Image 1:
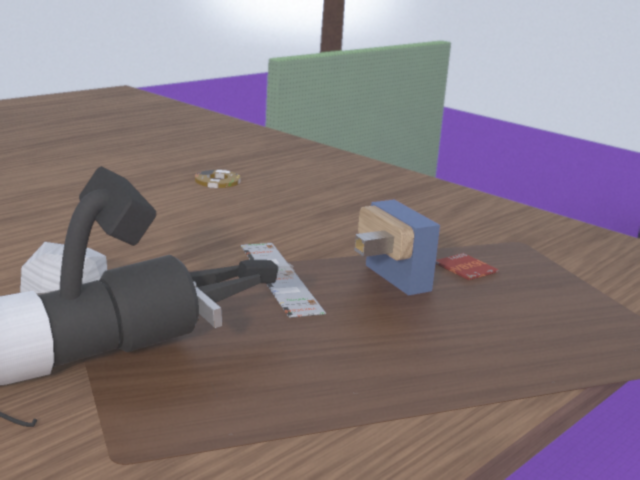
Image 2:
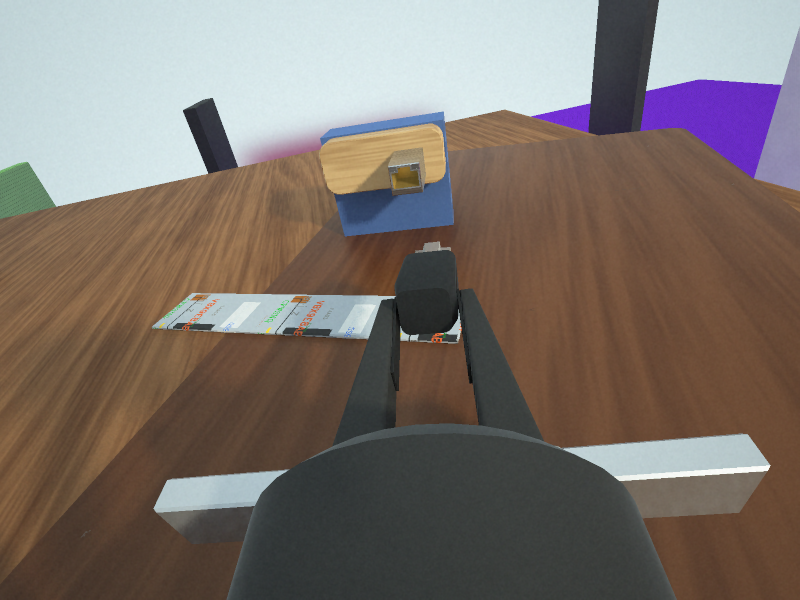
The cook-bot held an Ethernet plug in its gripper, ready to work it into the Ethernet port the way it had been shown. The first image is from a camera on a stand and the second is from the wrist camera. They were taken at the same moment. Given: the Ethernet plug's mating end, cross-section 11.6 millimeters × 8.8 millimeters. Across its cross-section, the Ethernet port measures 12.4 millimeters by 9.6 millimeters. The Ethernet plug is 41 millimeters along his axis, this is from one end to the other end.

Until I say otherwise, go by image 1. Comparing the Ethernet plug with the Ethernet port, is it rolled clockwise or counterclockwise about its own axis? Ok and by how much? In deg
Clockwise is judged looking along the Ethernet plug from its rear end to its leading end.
counterclockwise, 1°
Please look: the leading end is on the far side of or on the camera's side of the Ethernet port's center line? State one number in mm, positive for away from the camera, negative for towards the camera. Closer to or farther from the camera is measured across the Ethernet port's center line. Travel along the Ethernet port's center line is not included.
-11.2
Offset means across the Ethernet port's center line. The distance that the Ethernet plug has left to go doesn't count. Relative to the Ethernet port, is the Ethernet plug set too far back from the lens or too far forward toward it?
Too far forward toward the lens, 11.2 mm.
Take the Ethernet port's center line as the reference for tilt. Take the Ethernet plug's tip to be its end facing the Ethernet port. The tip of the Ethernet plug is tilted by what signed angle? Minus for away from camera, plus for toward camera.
-4°
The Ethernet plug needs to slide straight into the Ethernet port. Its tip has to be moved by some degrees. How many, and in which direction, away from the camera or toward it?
4 degrees, toward the camera.
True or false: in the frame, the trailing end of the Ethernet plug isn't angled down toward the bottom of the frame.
True
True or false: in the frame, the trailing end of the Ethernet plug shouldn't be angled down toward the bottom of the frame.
False
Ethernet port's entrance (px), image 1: (359, 245)
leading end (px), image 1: (290, 271)
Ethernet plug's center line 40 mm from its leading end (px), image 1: (242, 271)
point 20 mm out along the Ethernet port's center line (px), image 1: (338, 248)
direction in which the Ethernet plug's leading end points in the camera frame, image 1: [0.86, 0.03, 0.52]
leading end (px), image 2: (434, 257)
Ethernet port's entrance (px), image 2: (405, 179)
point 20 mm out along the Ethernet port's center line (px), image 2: (401, 194)
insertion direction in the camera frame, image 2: [0.10, -0.55, 0.83]
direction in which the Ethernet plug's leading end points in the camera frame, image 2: [0.13, -0.42, 0.90]
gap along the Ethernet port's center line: 69.6 mm
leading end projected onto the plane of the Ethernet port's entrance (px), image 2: (439, 188)
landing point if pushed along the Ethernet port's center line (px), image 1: (369, 259)
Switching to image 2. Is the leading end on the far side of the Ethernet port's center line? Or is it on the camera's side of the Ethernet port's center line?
far side
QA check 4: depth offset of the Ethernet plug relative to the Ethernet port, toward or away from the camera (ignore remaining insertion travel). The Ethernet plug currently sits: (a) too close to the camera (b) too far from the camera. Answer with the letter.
b
